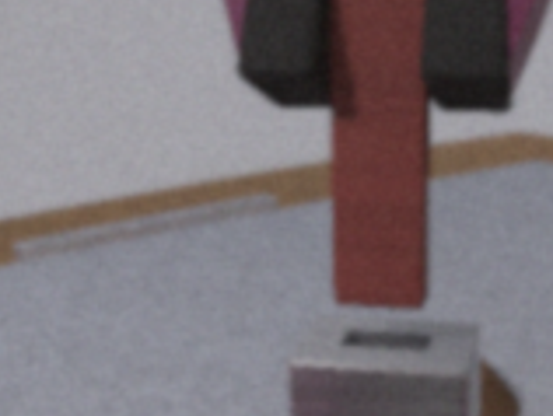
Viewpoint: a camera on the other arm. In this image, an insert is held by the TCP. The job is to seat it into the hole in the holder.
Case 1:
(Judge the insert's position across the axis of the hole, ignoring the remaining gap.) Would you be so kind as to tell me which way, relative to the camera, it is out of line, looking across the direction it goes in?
Toward the camera
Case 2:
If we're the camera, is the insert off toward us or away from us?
toward us
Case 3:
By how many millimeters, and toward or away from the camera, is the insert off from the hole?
2 mm toward the camera.
